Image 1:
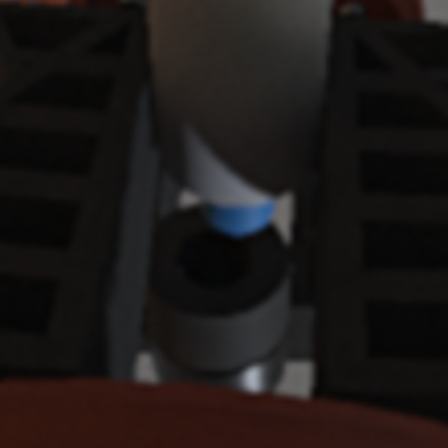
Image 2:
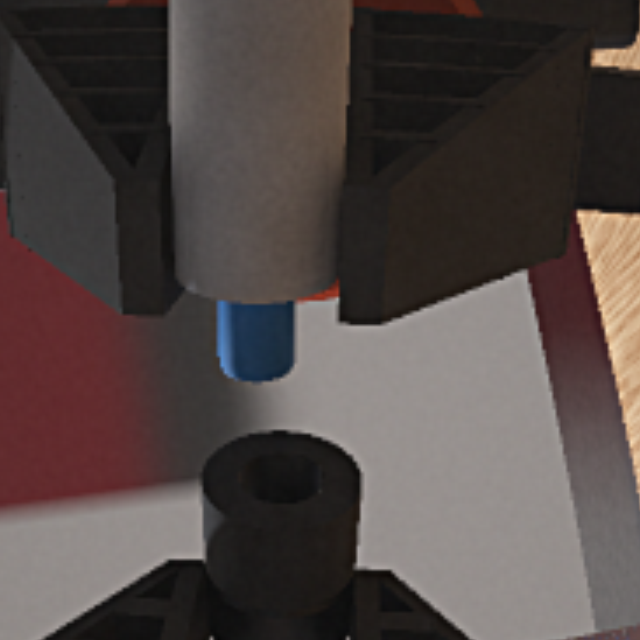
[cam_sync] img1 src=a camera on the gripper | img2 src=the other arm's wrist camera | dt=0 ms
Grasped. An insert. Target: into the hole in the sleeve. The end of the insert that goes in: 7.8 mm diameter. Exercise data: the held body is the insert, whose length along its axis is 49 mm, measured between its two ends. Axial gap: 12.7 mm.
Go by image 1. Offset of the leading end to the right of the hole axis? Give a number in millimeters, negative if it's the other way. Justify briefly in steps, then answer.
Leading end at (237, 206), hole at (215, 257)
Gap along the axis ≈ 12.7 mm
Pushed straight in, it lands at (238, 274)
Its miss has a component of 23.2 px right
Scale that way ≈ 8.66 px/mm
Offset = 23.2 / 8.66 = 2.7 mm
Answer: +2.7

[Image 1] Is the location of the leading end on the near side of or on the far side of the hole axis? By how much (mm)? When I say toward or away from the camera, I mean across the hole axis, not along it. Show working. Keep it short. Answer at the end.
Image 1: leading end at (237, 206), hole at (215, 257)
Image 2: leading end at (257, 364), hole at (281, 477)
Let g be the gap along the axis, d the offset away from image 1's camera, and s the offset to the right in image 1
s ≈ 2.7 mm
In image 1 it looks 5.5 mm out along the axis: 0.6 g + 0.8 d - 0.01 s = 5.5
In image 2 it looks 11.6 mm out along the axis: 0.79 g - 0.61 d - 0.02 s = 11.6
Solving: g = 12.7 mm, d = -2.6 mm
Answer: near side, 2.6 mm

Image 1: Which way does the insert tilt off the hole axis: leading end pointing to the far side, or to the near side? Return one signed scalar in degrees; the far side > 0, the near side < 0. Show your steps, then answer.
Leading end at (237, 206)
20 mm back along its center line: (238, 80)
If it were straight, that would be at (236, 73)
The difference has a component of 6.7 px to the near side
At about 7.21 px/mm, that's 6.7 / 7.21 = 0.9 mm
Its back end leans asin(0.9 / 20) = 3° that way, so its leading end points to the far side
Answer: +3
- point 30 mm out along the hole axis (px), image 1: (209, 74)
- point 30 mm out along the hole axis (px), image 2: (287, 219)
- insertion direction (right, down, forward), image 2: [-0.05, 0.84, 0.54]
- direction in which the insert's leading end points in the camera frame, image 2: [-0.04, 0.86, 0.50]
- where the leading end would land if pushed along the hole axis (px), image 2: (257, 462)
